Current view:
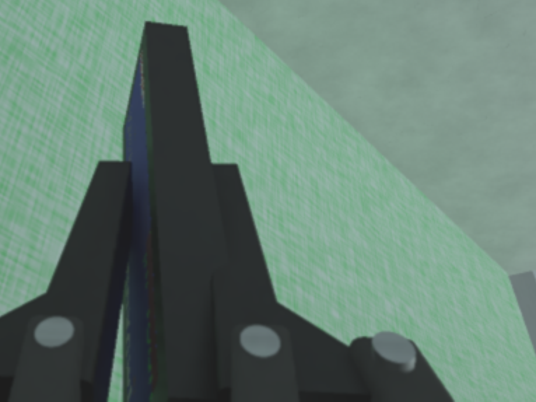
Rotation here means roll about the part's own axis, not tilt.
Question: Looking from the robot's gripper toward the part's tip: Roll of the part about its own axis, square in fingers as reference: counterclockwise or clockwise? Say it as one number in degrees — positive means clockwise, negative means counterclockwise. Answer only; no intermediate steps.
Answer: 11.8
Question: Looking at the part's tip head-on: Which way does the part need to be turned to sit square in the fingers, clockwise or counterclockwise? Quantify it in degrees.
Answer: 11.8 deg clockwise
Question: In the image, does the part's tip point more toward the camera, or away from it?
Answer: Away
